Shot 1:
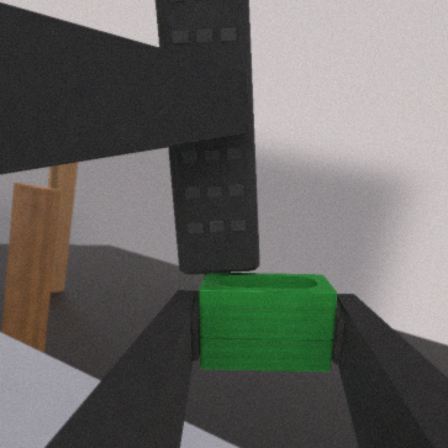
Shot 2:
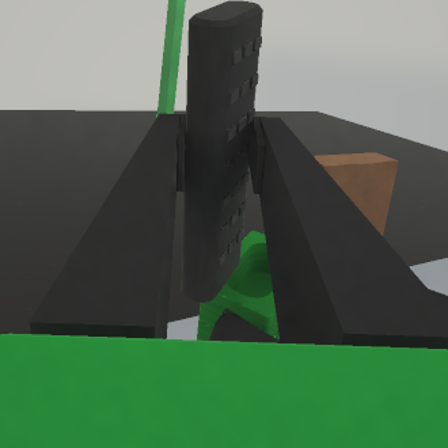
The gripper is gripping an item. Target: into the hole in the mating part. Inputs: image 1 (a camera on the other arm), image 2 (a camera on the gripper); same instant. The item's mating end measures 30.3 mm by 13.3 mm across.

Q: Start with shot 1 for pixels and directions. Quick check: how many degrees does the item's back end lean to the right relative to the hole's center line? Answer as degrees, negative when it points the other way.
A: -4

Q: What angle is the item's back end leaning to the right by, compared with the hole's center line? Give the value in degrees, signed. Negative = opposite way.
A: -4

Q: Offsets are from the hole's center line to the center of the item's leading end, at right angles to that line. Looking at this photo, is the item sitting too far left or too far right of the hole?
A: It's sitting too far left.

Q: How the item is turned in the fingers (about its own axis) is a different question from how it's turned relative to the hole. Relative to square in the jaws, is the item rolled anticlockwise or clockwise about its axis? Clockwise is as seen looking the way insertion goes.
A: clockwise

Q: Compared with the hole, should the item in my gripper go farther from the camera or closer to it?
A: It should go closer to the camera.
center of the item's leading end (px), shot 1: (219, 270)
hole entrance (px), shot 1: (266, 281)
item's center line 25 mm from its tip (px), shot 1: (215, 202)
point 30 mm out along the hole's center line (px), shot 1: (269, 193)
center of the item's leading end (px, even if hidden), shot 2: (211, 276)
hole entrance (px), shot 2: (260, 268)
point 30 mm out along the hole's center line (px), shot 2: (270, 201)
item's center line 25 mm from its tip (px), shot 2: (214, 222)
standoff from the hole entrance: 1.1 mm
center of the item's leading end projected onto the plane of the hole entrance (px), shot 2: (211, 278)
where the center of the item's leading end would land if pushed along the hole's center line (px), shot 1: (219, 273)
